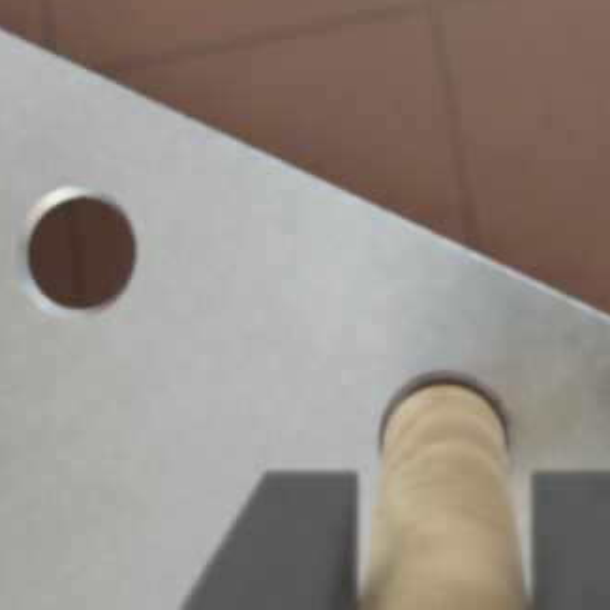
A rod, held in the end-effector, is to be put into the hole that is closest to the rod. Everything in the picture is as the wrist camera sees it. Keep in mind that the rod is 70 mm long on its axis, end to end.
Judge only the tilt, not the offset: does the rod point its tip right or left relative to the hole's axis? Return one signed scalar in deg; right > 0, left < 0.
-10
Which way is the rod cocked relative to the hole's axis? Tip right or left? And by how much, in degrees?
Left, 10 degrees
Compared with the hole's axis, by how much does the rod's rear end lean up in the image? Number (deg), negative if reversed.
-8
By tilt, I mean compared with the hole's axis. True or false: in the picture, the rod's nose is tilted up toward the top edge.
True
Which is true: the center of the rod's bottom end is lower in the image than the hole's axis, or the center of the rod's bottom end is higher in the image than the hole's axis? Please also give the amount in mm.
0 mm
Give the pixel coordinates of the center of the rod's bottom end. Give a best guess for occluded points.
(444, 444)
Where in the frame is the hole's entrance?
(446, 441)
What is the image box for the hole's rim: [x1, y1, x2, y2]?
[386, 378, 507, 505]
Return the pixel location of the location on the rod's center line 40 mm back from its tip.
(444, 587)
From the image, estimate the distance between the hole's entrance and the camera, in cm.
15.9 cm
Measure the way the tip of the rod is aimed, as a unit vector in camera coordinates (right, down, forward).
[0.00, 0.00, 1.00]
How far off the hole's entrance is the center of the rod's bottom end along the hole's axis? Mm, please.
Hard to tell when looking along the axis: probably 0 to 15 mm. A look from the side would help.
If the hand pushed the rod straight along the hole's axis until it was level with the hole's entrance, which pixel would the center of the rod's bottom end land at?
(446, 442)
